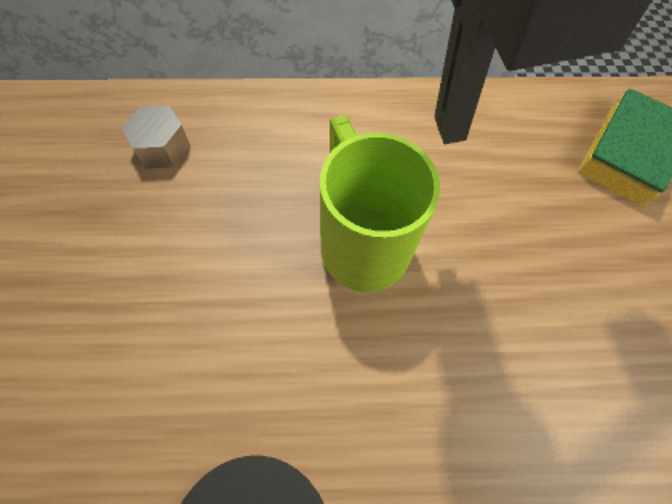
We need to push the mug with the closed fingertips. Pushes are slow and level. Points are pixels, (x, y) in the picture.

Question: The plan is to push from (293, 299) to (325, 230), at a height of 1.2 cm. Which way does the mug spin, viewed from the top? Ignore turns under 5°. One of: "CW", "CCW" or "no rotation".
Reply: CW
